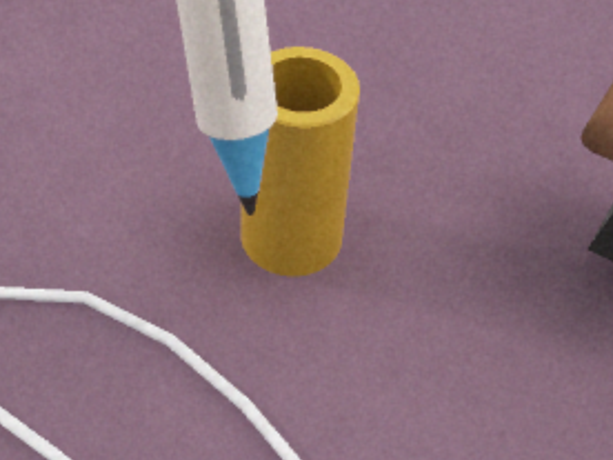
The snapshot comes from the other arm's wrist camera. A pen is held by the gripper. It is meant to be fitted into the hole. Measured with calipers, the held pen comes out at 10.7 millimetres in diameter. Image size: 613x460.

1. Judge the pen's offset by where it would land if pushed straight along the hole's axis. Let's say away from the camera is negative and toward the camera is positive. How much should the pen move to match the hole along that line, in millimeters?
-26.8 mm

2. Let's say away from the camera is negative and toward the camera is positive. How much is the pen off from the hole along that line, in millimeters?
+26.8 mm

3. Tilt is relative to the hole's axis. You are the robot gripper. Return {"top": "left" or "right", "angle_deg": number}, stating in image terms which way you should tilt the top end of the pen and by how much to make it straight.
{"top": "right", "angle_deg": 8}

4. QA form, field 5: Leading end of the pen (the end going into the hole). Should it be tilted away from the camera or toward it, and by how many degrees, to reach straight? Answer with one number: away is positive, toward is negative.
12°

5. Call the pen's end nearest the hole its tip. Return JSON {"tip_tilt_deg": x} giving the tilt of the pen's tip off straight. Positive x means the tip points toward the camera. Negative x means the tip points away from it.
{"tip_tilt_deg": 12}
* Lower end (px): x=250, y=212
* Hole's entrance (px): x=301, y=84
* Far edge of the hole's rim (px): x=302, y=57
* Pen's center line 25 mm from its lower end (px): x=228, y=58
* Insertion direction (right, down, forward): [-0.02, 0.70, 0.71]
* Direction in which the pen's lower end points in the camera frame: [0.11, 0.83, 0.55]

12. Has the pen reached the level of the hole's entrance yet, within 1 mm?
Yes
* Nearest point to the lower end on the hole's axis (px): x=301, y=82
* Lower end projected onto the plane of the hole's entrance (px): x=250, y=214
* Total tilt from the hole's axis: 14°
